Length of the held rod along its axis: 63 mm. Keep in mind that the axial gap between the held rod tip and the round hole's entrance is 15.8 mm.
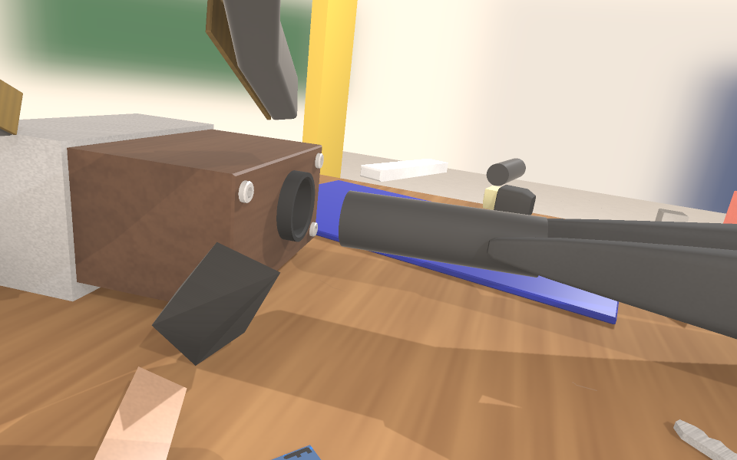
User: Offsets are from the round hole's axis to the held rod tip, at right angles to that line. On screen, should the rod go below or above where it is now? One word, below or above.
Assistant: above

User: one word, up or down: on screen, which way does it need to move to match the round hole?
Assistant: up

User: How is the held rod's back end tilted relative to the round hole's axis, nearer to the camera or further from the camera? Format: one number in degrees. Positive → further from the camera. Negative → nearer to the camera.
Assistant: -1

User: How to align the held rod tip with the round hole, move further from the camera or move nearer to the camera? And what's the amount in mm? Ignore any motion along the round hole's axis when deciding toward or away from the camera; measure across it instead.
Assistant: 1 mm further
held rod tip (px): [346, 218]
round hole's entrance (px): [303, 207]
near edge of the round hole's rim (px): [294, 205]
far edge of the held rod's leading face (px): [352, 219]
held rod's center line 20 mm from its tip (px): [405, 227]
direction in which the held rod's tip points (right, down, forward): [-0.97, -0.15, 0.19]
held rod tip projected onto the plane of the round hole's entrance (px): [302, 211]
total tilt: 2°
